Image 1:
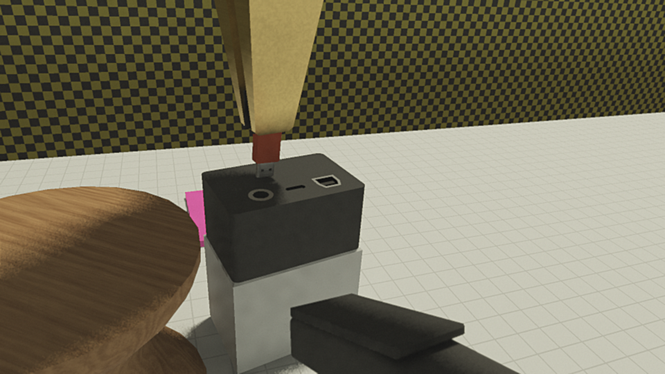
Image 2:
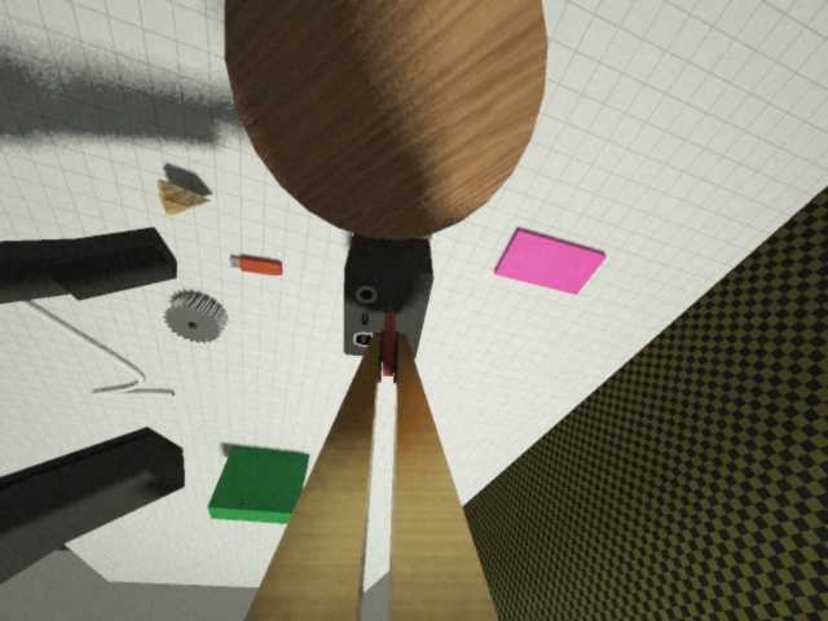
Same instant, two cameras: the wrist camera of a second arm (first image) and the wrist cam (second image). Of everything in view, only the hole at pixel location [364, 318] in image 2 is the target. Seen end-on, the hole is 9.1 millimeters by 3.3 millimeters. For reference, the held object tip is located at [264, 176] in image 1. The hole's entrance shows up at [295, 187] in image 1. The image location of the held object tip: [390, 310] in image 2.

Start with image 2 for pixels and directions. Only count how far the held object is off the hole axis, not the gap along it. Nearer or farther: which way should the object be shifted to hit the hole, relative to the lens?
Farther

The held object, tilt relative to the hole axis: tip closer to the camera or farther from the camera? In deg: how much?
4.9° closer

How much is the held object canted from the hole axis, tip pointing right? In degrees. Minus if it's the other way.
-1.6

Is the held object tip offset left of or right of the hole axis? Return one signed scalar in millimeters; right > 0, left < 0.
+12.2
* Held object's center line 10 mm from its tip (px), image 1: [266, 154]
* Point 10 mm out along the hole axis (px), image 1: [296, 166]
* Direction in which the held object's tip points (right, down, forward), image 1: [-0.11, 0.92, 0.38]
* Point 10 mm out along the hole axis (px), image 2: [362, 332]
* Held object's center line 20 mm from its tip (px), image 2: [389, 341]
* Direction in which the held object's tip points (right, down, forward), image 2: [-0.03, -0.72, 0.69]
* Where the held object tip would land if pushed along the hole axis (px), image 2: [390, 307]
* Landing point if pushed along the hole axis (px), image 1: [264, 180]
